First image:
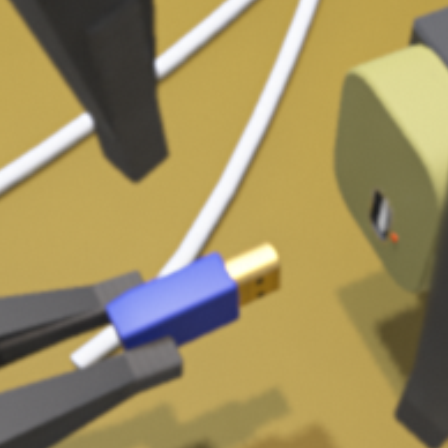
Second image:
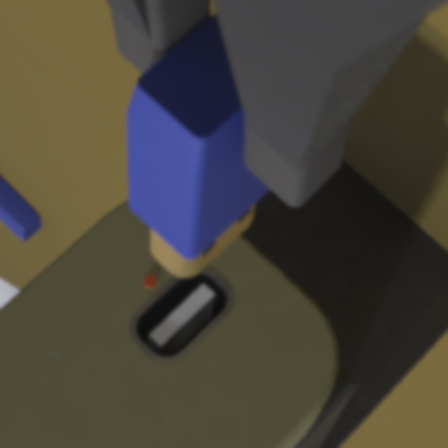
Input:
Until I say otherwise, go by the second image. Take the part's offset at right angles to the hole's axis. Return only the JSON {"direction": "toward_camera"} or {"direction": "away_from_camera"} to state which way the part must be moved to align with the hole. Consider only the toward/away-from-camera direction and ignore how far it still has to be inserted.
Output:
{"direction": "toward_camera"}

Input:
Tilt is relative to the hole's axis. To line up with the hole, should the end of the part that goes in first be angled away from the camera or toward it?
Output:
away

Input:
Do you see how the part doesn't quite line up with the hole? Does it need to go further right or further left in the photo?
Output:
It needs to go further left.
